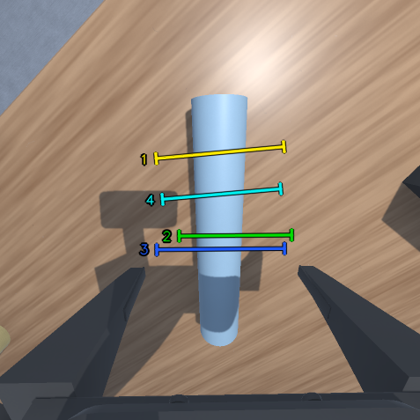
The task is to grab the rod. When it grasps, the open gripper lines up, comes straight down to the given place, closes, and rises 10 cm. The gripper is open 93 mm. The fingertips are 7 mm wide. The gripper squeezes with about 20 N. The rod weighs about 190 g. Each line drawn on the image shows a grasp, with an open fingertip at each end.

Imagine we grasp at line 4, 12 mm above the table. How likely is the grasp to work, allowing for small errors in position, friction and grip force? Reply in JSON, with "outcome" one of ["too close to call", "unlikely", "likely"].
{"outcome": "likely"}
